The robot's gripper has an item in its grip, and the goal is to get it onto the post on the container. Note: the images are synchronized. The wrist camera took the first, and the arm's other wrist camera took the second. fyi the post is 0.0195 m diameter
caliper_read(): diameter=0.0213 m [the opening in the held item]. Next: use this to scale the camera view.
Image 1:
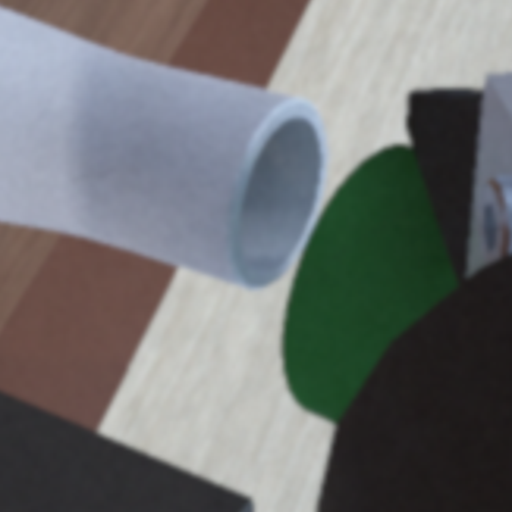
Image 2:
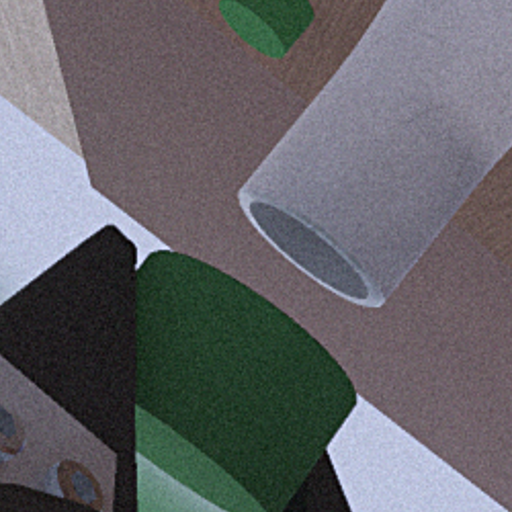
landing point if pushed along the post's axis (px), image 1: [252, 245]
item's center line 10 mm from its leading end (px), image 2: [194, 409]
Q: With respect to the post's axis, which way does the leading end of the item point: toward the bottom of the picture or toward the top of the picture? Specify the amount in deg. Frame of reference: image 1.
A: 3° up
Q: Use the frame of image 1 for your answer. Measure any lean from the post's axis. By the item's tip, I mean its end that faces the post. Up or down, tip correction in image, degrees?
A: Down 3°
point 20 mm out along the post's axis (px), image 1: [476, 250]
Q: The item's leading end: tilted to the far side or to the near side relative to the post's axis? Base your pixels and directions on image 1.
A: far side
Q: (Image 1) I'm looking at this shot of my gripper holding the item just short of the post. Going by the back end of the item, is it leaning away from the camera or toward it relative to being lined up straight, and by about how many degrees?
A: Toward the camera, 4°
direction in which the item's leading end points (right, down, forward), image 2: [0.58, -0.78, 0.22]
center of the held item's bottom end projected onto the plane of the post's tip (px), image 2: [321, 243]
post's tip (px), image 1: [282, 196]
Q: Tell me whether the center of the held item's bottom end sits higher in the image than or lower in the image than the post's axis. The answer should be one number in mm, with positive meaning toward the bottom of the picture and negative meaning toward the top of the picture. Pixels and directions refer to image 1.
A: +5.5
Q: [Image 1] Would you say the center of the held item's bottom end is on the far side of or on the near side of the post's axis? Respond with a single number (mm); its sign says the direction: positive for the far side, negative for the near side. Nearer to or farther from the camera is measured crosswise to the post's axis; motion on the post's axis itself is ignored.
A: -3.2
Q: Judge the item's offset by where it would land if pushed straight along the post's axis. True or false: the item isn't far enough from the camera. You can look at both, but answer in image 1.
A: True
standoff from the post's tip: 11.6 mm
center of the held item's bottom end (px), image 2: [251, 330]
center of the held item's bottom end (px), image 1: [362, 279]
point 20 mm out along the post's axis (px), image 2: [190, 396]
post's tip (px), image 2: [308, 250]
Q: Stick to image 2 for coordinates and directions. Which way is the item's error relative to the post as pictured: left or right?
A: Right
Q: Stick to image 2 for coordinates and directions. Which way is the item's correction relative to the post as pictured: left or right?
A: Left
